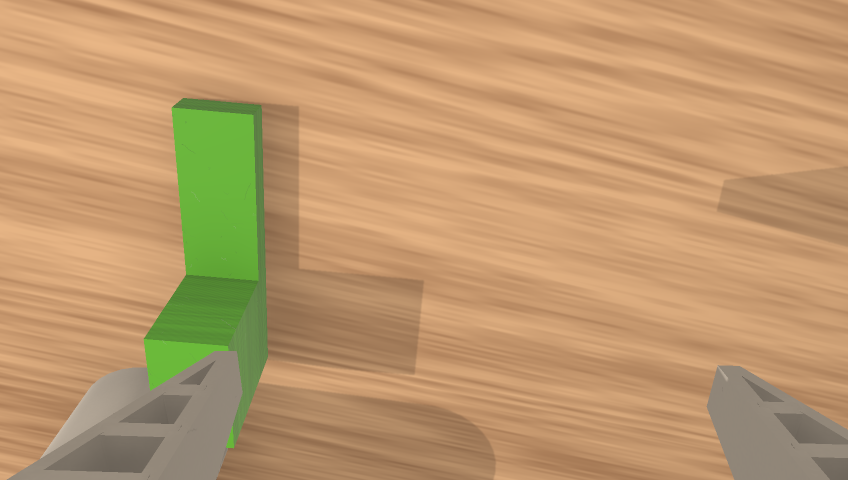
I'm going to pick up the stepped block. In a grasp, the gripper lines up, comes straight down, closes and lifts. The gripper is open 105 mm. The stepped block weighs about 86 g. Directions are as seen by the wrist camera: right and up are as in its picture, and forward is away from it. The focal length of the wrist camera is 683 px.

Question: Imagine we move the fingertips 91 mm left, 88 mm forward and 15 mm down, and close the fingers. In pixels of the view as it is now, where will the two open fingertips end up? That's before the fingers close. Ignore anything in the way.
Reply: [48, 367] and [346, 376]

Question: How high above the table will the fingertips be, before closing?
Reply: 52 mm

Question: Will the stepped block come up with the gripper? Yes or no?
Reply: Yes
